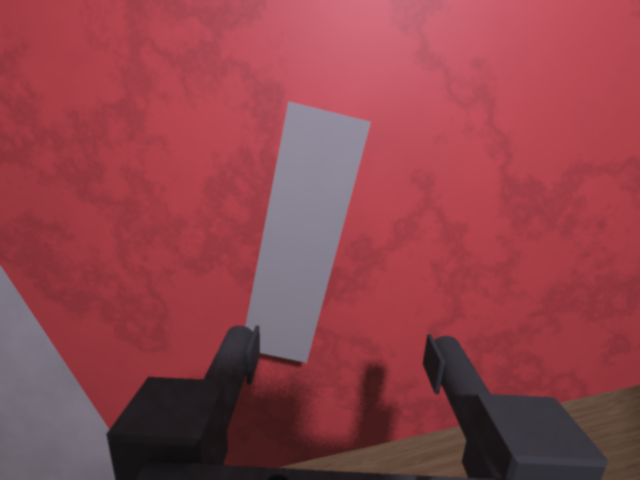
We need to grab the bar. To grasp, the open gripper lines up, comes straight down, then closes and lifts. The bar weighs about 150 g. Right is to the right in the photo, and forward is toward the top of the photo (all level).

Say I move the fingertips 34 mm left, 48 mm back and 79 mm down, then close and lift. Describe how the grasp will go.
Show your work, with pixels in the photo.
Open fingertips: (235, 331) and (335, 336)
Their height above the table: 7 mm
Way in: clear.
The fingers overlap it by 21 mm from their tips.
Width at the pads: 42 mm
Once gripped, the pads press on it about 5° from head-on.
Weight: about 150 g
Center of mass: (300, 240), 70 mm horizontally from the middle of where it's gripped
The pads can hold that.
Answer: It's held firmly, and lifts cleanly.

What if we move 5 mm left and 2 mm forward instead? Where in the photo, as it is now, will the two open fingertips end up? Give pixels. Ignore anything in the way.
(247, 336) and (412, 344)

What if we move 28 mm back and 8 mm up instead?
(259, 410) and (423, 418)

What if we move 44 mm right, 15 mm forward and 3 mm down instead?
(369, 305) and (537, 313)

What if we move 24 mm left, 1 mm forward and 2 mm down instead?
(203, 334) and (364, 342)

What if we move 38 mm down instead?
(274, 296) and (404, 303)

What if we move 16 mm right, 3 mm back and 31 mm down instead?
(305, 309) and (440, 316)

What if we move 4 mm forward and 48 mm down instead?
(276, 280) and (400, 286)
